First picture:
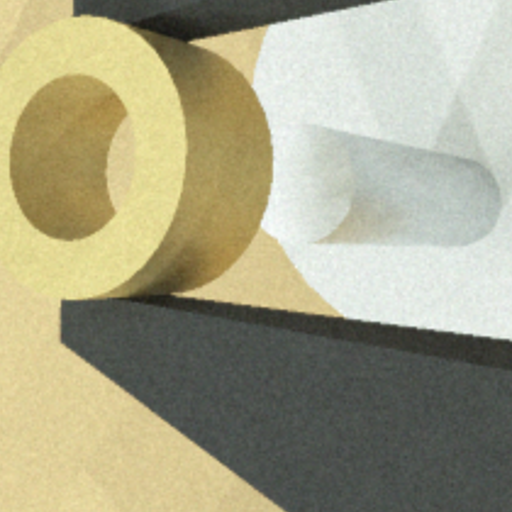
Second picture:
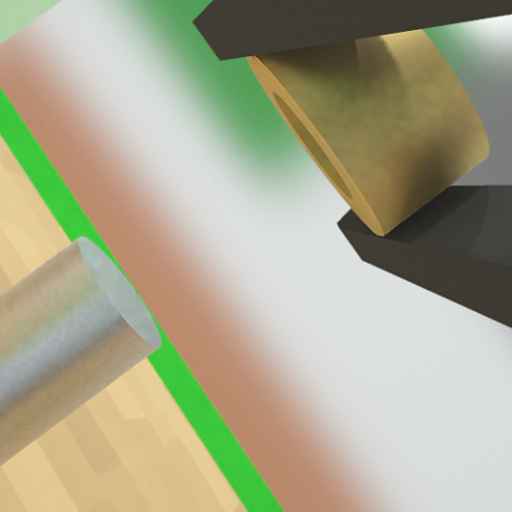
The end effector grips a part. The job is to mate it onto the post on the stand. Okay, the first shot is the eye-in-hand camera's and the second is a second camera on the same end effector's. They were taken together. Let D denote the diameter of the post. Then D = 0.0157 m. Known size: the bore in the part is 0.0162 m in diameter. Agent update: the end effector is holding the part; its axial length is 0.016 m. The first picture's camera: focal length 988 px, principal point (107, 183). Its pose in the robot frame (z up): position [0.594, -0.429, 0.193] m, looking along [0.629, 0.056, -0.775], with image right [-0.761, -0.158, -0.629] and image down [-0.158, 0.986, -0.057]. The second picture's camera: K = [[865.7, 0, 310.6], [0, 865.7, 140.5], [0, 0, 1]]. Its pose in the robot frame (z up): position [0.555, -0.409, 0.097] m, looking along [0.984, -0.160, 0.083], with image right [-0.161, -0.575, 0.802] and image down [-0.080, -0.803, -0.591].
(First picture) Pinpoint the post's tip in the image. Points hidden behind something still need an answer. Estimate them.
(298, 183)

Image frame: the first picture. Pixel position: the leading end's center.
(164, 168)

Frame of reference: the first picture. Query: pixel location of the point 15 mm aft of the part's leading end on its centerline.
(73, 157)

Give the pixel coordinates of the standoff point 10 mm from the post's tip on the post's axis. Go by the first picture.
(259, 178)

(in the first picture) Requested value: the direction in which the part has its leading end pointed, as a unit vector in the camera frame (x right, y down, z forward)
[0.63, 0.06, 0.78]

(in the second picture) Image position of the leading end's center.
(312, 145)

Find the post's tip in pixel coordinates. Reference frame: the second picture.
(120, 291)

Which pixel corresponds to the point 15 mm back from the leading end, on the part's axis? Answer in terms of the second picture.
(411, 72)

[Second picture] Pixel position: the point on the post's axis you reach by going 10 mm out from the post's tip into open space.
(191, 239)

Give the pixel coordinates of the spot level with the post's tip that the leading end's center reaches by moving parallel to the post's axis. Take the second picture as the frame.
(120, 287)

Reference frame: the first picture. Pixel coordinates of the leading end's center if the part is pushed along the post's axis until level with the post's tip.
(289, 183)

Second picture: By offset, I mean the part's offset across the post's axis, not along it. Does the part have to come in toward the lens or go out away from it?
in

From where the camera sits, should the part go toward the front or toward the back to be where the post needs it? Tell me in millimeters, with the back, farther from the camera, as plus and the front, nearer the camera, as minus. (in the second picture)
-1.3 mm

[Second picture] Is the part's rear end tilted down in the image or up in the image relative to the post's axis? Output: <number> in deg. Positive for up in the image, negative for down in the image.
0

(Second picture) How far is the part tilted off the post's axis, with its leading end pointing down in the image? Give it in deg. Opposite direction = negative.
0
